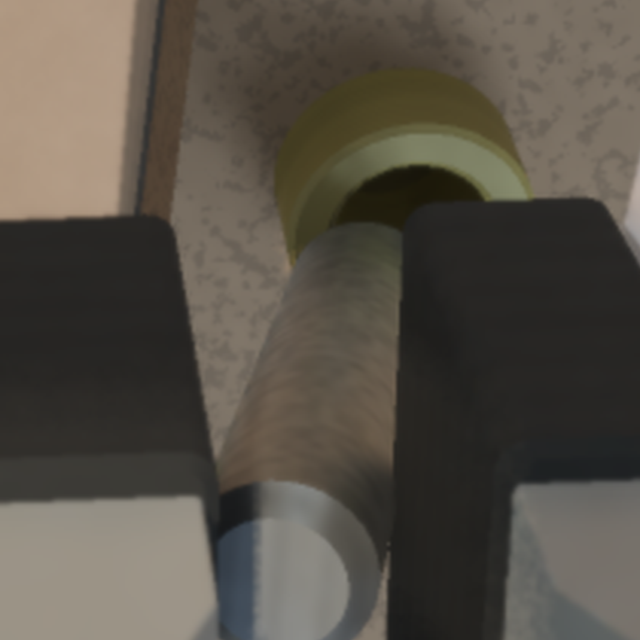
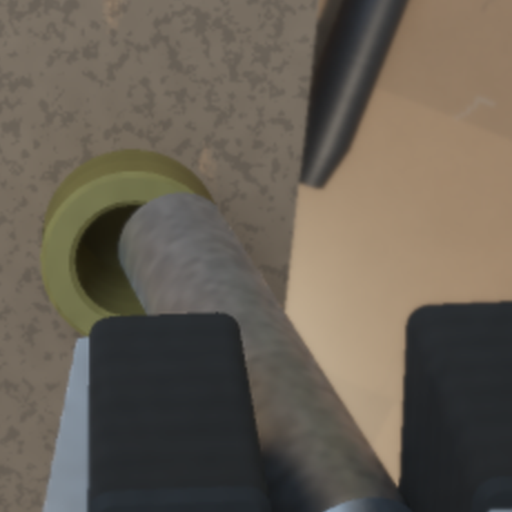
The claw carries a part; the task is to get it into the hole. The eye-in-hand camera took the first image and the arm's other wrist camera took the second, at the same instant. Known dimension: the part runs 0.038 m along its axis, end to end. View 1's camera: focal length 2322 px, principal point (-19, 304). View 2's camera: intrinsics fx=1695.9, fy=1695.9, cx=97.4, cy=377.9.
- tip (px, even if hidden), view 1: (365, 286)
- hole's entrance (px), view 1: (413, 237)
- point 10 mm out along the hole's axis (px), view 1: (443, 337)
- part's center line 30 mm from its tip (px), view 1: (300, 503)
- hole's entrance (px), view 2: (133, 263)
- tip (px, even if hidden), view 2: (168, 235)
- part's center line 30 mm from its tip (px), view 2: (310, 480)
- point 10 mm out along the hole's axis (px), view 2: (136, 307)
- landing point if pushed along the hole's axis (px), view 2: (168, 230)
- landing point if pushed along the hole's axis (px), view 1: (363, 275)

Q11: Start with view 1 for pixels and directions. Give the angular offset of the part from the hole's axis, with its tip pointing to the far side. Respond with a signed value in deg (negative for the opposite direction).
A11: 17

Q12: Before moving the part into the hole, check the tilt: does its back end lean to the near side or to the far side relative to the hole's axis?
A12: near side

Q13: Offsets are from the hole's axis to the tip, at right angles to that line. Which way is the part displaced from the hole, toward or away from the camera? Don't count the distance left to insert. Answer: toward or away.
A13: away

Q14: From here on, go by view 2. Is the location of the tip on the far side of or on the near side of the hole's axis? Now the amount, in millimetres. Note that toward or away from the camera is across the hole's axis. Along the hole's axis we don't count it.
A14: near side, 2.2 mm

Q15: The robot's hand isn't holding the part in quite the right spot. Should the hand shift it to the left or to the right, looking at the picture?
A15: It should shift it to the left.

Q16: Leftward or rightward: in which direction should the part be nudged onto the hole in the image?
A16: Leftward

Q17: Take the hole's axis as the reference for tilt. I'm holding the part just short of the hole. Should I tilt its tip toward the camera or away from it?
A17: Away from the camera.

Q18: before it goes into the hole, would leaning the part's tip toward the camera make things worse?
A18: yes
